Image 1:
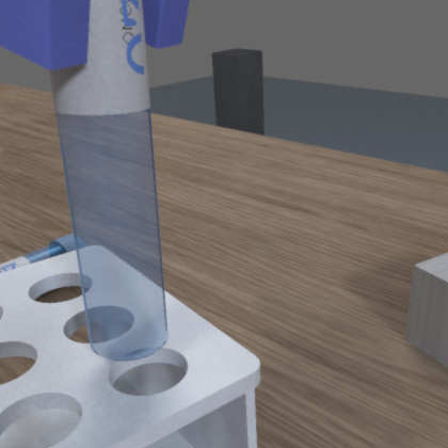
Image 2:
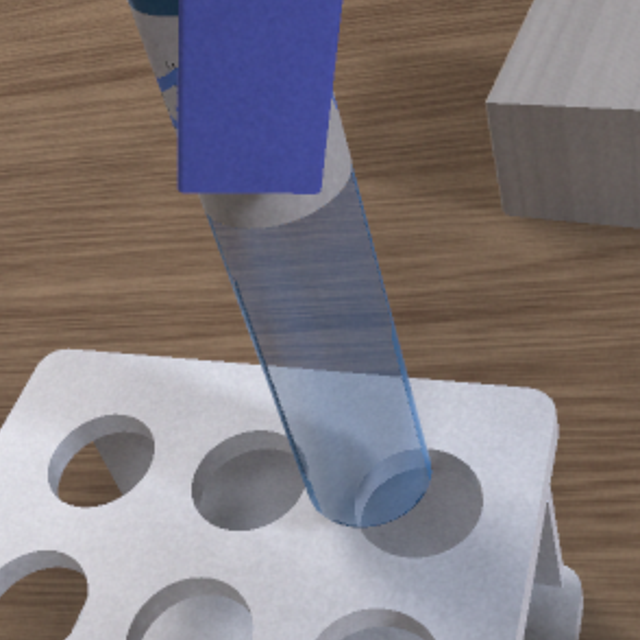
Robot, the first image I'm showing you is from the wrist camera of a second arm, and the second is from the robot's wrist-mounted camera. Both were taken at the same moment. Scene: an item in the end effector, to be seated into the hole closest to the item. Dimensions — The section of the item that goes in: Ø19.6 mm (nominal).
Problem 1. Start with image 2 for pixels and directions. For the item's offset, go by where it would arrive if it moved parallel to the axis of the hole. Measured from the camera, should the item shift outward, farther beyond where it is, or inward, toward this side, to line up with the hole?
Inward

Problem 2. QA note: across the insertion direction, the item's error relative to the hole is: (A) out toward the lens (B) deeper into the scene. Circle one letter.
B

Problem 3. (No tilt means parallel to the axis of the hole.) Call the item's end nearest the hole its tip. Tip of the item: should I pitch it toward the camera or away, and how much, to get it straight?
Away, 4°
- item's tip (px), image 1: (129, 342)
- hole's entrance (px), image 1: (148, 370)
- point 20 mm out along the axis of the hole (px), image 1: (138, 302)
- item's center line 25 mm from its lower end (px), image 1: (119, 251)
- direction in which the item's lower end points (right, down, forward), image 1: [0.00, 0.90, 0.44]
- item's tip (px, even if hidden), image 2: (369, 479)
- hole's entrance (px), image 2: (417, 501)
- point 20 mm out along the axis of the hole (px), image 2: (394, 420)
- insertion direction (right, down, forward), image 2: [0.27, 0.74, 0.62]
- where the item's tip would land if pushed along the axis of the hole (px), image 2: (376, 501)
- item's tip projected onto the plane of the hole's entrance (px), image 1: (132, 360)

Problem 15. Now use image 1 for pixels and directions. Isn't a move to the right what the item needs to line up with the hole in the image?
Yes

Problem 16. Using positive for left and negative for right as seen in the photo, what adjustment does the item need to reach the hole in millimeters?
-3.4 mm

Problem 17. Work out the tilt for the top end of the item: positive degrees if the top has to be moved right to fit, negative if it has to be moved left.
-3°
